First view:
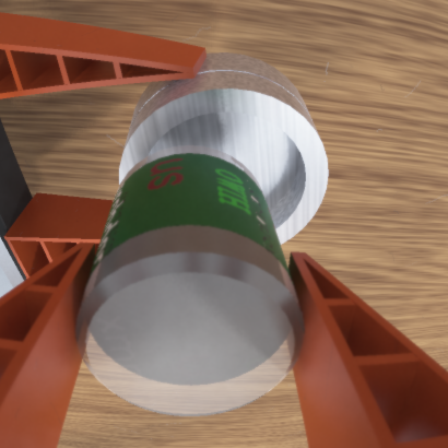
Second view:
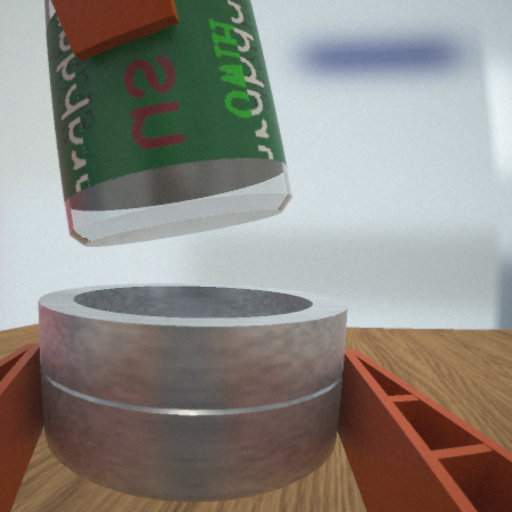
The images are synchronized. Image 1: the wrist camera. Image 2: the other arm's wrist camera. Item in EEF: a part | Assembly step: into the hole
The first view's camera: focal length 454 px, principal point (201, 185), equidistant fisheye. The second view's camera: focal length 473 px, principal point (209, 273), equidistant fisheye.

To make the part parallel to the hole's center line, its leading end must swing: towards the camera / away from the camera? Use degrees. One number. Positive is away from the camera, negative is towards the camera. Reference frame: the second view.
+3
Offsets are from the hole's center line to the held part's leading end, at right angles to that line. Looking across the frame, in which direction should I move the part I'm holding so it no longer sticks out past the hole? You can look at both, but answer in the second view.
To the right.
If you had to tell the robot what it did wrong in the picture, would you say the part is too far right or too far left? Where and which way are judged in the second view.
I'd say it's too far left.
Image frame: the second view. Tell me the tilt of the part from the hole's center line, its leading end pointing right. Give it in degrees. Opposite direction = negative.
+11
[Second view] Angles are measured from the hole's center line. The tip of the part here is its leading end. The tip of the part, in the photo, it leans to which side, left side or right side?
right
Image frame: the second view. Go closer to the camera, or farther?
Farther.
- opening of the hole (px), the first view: (224, 185)
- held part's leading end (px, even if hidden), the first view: (189, 214)
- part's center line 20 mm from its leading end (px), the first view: (189, 261)
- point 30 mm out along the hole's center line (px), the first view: (230, 270)
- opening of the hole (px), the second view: (193, 298)
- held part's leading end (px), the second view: (183, 229)
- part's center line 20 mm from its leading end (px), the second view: (163, 112)
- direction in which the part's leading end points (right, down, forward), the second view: [0.17, 0.99, 0.03]
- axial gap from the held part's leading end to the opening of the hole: 12.3 mm
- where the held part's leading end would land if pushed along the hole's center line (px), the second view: (181, 304)
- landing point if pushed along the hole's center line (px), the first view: (190, 184)
